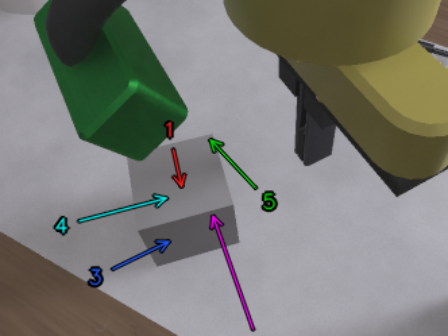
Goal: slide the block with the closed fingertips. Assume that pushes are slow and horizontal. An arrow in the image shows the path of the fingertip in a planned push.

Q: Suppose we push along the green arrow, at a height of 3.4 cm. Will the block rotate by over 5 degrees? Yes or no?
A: Yes
